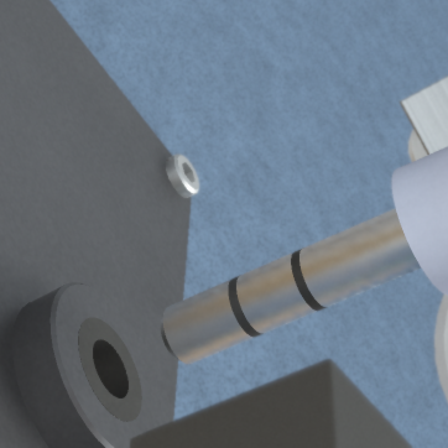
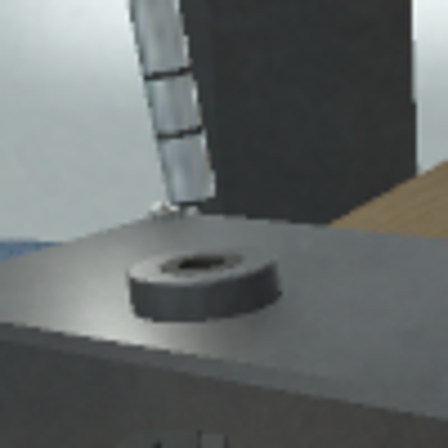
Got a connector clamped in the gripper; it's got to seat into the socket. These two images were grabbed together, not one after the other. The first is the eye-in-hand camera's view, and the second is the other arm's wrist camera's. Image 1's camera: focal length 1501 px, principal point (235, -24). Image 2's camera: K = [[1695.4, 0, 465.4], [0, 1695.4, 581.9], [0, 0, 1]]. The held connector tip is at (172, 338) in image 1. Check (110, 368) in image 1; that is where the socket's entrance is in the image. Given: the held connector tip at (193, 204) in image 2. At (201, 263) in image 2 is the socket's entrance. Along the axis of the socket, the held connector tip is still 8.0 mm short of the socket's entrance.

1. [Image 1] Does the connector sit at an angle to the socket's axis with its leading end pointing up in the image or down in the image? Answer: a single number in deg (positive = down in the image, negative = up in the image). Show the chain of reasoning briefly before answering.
Leading end at (172, 338)
30 mm back along its center line: (424, 231)
If it were straight, that would be at (421, 214)
The difference has a component of 16.0 px down in the image
At about 10.28 px/mm, that's 16.0 / 10.28 = 1.6 mm
Its back end leans asin(1.6 / 30) = 3° that way, so its leading end points up in the image
Answer: -3
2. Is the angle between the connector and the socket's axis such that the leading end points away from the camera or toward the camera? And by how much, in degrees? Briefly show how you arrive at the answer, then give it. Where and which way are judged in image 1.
Leading end at (172, 338)
30 mm back along its center line: (424, 231)
If it were straight, that would be at (421, 214)
The difference has a component of 3.7 px toward the camera
At about 2.33 px/mm, that's 3.7 / 2.33 = 1.6 mm
Its back end leans asin(1.6 / 30) = 3° that way, so its leading end points away from the camera
Answer: 3° away
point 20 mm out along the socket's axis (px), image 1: (269, 290)
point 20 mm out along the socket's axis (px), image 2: (180, 111)
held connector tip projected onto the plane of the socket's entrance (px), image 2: (201, 263)
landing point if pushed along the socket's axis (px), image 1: (110, 368)
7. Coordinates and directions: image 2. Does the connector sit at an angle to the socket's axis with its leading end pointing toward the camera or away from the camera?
toward
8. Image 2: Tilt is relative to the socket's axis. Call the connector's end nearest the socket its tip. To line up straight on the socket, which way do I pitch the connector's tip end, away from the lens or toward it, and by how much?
Away from the lens, 3°
